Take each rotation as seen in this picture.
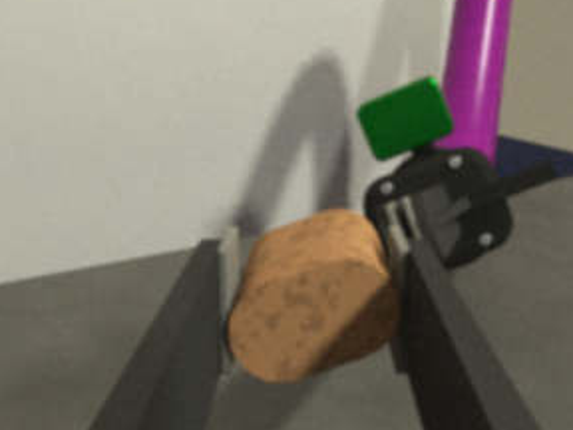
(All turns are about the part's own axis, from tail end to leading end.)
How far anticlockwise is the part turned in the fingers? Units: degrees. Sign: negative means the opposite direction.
+20
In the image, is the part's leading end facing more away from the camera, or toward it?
away
